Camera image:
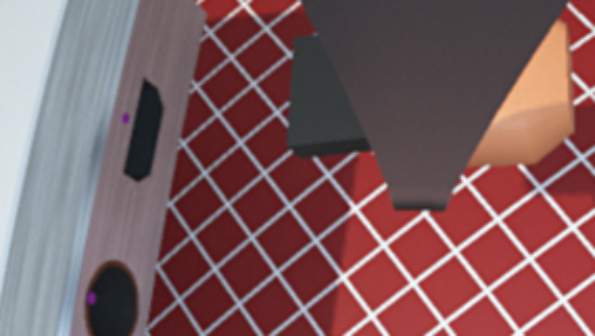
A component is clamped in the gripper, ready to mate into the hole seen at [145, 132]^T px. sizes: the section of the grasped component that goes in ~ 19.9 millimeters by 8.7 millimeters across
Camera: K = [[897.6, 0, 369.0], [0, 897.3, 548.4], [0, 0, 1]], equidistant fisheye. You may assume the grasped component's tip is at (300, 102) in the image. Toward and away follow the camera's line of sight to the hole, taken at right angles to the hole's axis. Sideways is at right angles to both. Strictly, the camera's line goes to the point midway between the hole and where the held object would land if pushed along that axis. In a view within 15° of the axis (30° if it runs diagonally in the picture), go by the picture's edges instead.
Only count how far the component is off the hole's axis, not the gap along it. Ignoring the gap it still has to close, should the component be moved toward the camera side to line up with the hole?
No

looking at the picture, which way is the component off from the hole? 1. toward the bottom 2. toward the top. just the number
2
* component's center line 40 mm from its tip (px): (553, 78)
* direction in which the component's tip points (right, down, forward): [-0.95, -0.04, 0.31]
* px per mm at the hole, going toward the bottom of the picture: 5.1
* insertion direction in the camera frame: [-0.94, -0.15, 0.30]
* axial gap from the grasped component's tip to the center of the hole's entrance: 38 mm
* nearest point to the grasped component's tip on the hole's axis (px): (330, 123)
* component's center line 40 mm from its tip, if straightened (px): (552, 103)
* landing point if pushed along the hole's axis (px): (104, 116)
